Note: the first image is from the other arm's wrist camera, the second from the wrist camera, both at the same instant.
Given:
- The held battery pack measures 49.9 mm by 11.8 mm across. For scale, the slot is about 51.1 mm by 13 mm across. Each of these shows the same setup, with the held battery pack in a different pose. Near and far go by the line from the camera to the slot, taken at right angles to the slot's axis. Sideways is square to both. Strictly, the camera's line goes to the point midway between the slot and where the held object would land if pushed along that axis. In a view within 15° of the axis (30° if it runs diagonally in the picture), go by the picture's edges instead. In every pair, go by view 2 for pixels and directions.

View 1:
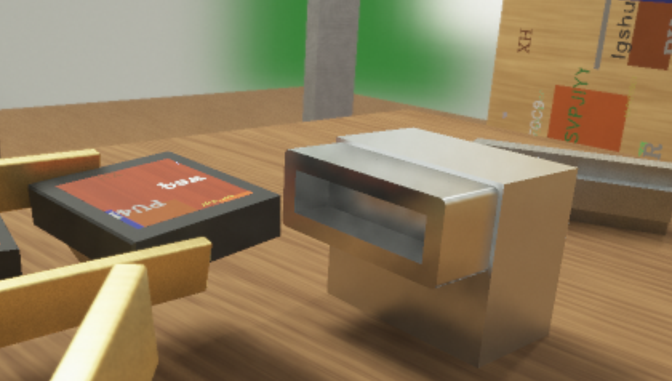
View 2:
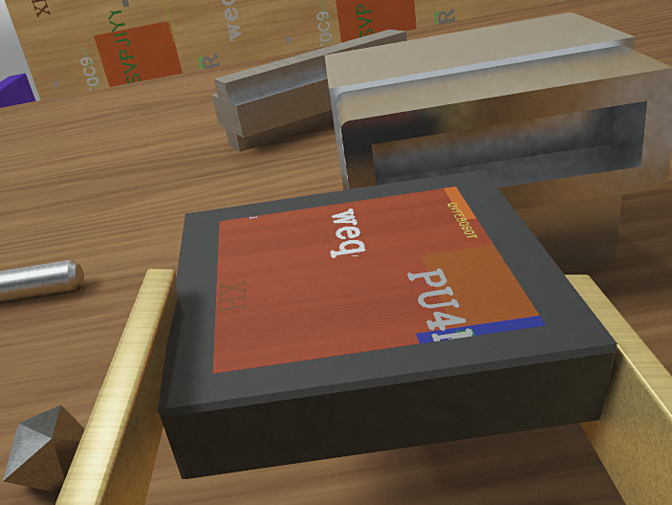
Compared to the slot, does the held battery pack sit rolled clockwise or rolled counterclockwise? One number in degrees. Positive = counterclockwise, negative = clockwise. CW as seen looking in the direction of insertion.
-2
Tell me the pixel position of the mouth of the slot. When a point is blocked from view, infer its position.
(506, 155)
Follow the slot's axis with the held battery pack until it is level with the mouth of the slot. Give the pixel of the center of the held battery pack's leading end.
(332, 177)

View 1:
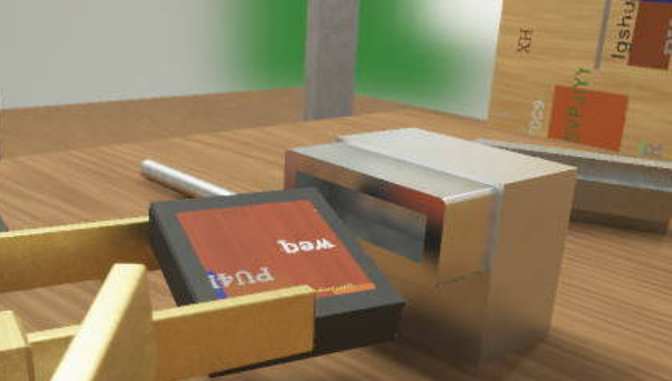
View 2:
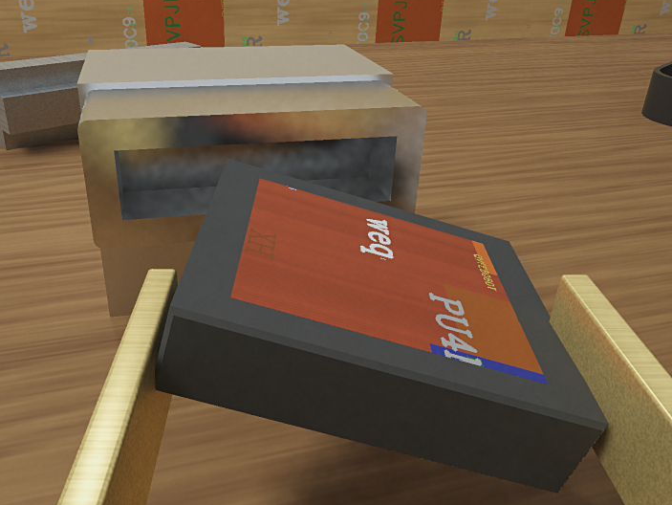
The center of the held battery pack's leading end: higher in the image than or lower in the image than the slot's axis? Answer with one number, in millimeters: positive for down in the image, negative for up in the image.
6
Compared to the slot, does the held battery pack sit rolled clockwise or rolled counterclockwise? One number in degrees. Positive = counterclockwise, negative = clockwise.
-15
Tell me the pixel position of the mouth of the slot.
(261, 177)
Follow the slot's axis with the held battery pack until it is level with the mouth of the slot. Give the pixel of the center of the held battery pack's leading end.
(337, 198)
